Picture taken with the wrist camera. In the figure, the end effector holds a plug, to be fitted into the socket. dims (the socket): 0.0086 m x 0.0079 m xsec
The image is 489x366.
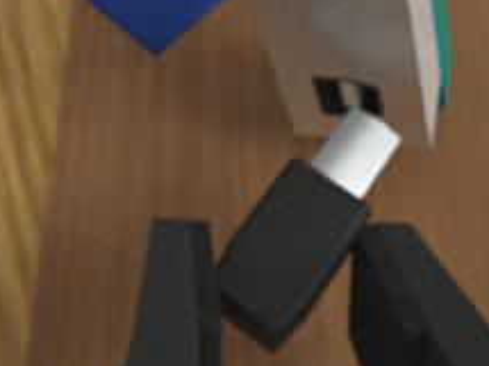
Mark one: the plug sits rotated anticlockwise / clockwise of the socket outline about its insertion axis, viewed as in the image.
clockwise
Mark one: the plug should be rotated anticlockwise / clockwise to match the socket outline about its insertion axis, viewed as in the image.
anticlockwise
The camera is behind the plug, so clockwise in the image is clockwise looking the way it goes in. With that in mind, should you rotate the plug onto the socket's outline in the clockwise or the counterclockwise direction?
Rotate it in the counterclockwise direction.
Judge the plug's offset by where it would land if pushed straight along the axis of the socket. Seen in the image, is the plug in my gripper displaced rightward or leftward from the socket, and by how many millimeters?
Rightward, 4.1 mm
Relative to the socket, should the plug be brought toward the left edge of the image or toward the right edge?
It should be brought toward the left edge.
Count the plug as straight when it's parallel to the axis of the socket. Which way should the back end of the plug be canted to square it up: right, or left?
It should be canted right.
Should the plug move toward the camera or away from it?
away
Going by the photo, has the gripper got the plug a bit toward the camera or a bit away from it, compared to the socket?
A bit toward the camera, 2.1 mm.
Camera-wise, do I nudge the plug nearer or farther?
farther
